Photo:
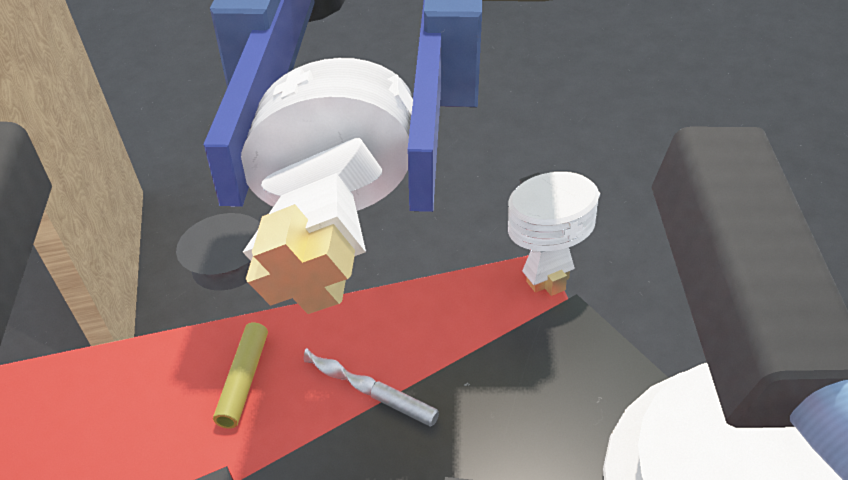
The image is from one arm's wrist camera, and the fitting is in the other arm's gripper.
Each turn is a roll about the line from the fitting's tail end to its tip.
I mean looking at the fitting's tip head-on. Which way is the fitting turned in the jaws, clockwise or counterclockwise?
counterclockwise

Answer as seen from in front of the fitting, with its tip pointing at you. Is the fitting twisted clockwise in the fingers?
no

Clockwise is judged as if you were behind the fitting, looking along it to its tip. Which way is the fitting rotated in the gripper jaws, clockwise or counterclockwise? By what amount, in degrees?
28° clockwise

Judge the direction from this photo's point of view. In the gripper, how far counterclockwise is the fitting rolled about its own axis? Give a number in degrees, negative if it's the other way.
28
